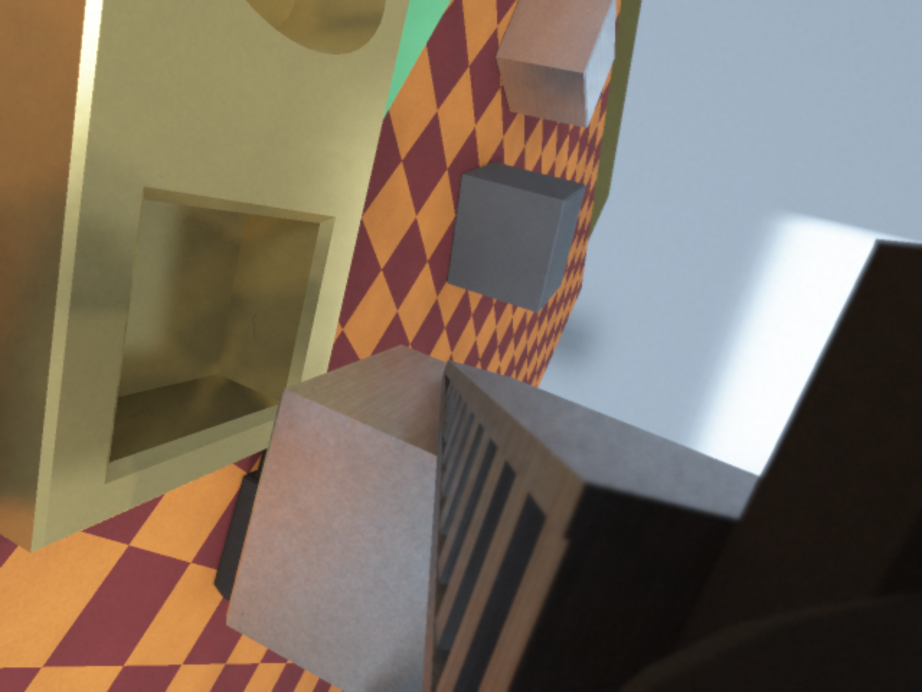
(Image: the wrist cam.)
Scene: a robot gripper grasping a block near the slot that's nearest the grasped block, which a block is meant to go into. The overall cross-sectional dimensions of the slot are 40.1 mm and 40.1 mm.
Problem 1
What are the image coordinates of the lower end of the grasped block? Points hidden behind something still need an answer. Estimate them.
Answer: (322, 462)
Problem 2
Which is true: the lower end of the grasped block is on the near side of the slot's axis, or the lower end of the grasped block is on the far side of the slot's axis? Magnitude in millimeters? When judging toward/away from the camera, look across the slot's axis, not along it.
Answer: 6.0 mm to the far side
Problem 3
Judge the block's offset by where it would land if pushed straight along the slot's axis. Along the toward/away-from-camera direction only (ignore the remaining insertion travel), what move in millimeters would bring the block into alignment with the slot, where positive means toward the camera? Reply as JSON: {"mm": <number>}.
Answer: {"mm": 6.0}
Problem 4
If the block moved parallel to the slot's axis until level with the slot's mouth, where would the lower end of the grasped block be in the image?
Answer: (218, 413)
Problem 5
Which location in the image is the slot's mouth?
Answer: (238, 328)
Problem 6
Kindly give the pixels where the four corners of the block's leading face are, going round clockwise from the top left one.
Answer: (281, 390), (395, 347), (348, 507), (226, 614)
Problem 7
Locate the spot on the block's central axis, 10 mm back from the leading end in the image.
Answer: (374, 486)
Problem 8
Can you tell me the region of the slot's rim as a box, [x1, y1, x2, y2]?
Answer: [118, 203, 328, 467]
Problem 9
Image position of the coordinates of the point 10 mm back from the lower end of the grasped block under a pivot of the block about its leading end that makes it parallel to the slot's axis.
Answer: (372, 485)
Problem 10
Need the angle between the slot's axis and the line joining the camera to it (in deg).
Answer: 51
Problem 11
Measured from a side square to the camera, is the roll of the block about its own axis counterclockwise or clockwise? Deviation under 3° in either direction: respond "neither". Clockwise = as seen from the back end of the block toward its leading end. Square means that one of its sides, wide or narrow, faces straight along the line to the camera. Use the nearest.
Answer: Counterclockwise
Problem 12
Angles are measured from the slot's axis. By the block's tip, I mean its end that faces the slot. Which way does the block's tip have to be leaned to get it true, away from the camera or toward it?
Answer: Away
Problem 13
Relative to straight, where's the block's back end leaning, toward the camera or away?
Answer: It's leaning away from the camera.
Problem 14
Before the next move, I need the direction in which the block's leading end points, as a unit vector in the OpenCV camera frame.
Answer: [-0.91, -0.35, 0.21]
